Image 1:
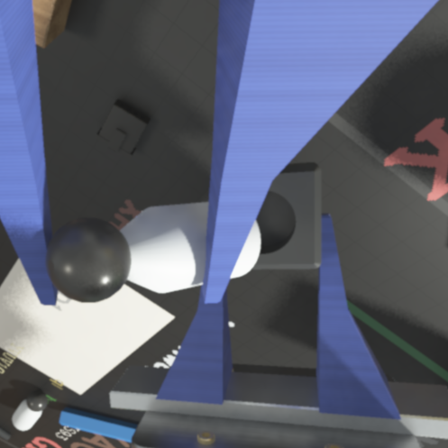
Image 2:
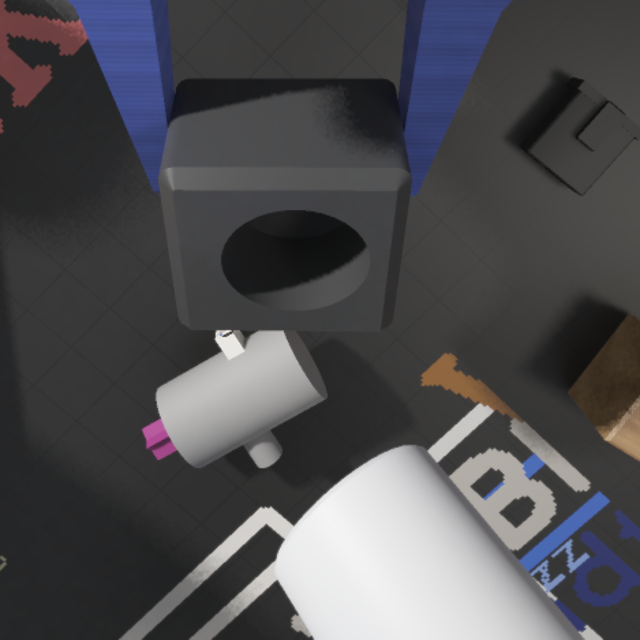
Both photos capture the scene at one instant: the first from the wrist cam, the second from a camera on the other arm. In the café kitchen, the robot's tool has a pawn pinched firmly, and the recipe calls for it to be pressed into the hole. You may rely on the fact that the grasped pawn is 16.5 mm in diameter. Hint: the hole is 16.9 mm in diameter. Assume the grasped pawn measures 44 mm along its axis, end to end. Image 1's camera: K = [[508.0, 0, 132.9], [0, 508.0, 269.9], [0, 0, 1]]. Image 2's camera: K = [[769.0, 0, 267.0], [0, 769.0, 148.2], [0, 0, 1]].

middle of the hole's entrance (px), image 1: (262, 222)
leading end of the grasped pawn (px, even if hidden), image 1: (231, 238)
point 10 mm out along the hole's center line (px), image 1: (259, 228)
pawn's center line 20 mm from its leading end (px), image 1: (160, 249)
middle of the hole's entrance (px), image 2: (295, 263)
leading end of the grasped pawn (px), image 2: (350, 508)
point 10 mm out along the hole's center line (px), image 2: (295, 336)
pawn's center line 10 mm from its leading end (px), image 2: (429, 617)
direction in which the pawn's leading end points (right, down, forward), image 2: [-0.55, -0.57, 0.61]
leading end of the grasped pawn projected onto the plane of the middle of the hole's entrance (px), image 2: (336, 267)
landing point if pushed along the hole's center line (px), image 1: (243, 220)
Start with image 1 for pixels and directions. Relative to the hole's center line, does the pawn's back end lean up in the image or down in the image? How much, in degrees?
0°
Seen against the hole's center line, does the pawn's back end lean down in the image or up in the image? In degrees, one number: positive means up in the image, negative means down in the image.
0
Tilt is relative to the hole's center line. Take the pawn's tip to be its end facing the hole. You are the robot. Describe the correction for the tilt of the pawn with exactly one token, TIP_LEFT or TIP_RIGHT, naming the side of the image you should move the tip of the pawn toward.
TIP_LEFT
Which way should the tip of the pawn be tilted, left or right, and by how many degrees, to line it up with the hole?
Left, 35 degrees
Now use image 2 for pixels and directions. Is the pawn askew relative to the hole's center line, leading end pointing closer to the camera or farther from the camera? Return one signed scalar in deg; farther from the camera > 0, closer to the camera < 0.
-6
